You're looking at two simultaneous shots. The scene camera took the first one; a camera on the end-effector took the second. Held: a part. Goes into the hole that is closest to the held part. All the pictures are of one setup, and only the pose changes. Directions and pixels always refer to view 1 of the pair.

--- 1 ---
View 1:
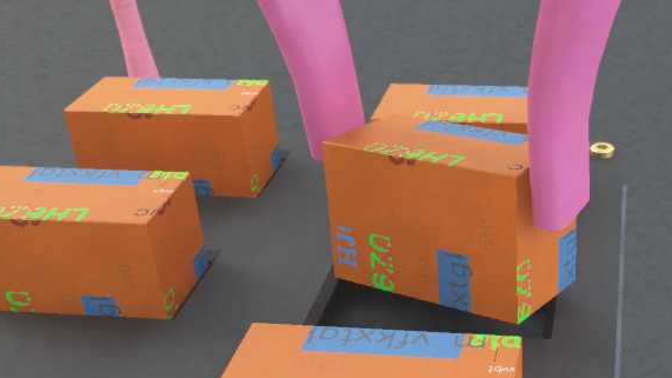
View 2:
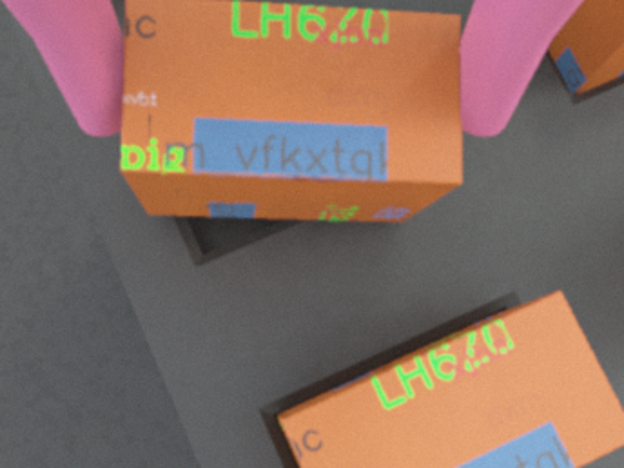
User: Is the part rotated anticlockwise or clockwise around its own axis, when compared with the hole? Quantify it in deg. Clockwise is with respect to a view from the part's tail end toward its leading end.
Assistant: clockwise, 25 deg
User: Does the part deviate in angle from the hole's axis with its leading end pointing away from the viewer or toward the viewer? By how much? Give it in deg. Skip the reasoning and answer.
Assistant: toward, 7 deg
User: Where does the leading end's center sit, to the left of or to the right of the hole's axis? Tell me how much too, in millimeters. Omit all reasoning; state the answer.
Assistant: right, 4 mm
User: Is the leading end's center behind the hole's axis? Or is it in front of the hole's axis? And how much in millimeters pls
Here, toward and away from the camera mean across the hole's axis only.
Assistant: behind, 1 mm
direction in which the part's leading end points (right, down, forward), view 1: [0.02, 0.89, 0.45]

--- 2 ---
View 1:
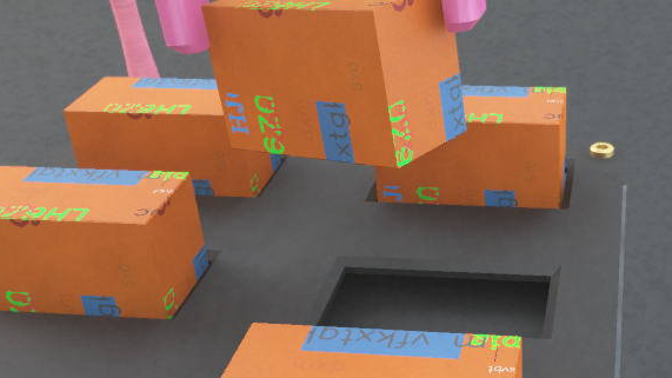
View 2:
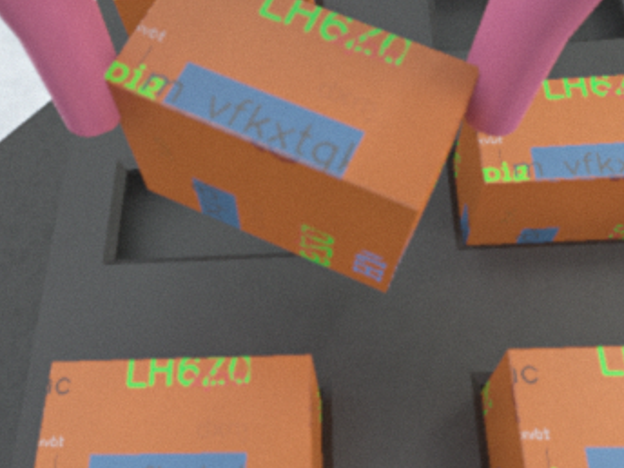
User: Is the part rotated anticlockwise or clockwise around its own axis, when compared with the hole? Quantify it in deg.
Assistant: clockwise, 25 deg
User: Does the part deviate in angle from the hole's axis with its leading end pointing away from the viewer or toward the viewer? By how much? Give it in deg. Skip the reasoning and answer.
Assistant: toward, 6 deg
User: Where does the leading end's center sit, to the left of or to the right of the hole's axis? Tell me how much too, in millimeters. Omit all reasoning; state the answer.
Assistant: left, 15 mm
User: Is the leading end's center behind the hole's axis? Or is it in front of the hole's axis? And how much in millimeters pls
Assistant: behind, 18 mm
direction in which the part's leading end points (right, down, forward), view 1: [0.11, 0.88, 0.46]
